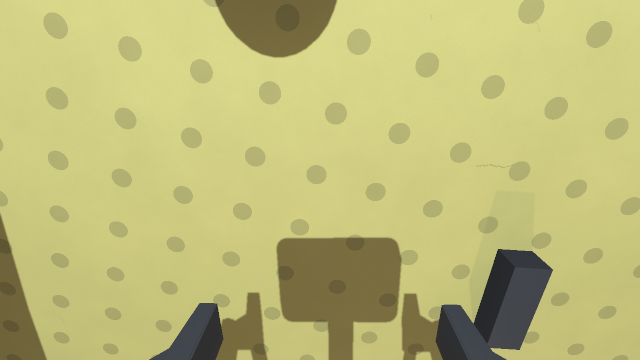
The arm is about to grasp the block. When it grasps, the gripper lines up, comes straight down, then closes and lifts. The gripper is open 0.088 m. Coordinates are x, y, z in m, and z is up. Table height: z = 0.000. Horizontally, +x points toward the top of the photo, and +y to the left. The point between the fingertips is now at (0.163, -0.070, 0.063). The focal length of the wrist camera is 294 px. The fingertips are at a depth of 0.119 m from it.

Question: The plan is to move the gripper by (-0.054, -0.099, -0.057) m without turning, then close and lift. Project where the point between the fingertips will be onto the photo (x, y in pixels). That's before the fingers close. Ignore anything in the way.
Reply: (480, 316)

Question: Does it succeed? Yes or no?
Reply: Yes
